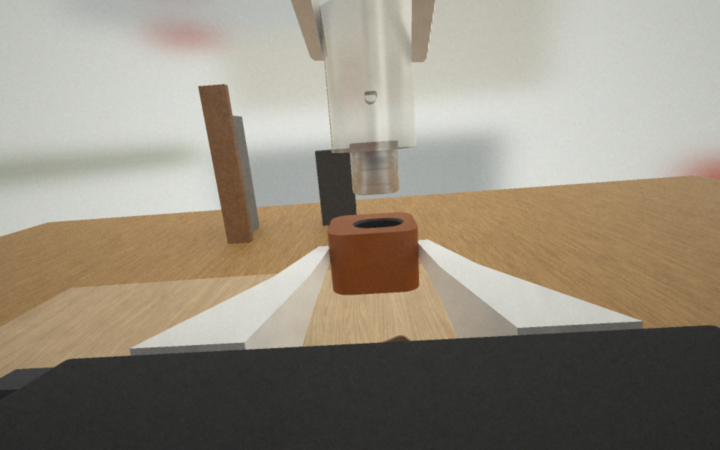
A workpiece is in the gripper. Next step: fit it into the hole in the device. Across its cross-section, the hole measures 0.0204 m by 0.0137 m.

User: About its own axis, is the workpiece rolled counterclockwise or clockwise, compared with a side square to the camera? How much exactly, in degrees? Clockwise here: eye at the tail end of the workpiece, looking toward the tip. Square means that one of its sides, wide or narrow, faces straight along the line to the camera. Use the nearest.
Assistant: Counterclockwise, 1°

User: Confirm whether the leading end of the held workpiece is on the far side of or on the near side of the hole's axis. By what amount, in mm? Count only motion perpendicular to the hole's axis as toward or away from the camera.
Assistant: 0.0 mm

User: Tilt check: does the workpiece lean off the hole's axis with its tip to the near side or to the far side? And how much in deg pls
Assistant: 0°

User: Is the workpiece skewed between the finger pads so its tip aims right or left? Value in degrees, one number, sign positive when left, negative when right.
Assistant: -7

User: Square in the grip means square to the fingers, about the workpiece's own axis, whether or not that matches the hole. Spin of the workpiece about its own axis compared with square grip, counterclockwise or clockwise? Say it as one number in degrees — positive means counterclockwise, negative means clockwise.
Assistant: 14

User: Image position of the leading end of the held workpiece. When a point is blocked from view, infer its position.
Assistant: (376, 191)

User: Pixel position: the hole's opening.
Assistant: (378, 222)

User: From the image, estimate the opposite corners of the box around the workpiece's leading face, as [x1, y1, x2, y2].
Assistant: [354, 188, 398, 195]

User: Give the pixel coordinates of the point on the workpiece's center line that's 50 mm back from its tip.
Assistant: (369, 65)

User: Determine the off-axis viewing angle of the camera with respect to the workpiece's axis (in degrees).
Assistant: 80°

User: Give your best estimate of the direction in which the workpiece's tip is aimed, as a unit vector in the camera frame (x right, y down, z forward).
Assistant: [0.07, 0.96, 0.26]

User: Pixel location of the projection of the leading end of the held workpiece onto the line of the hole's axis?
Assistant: (376, 191)
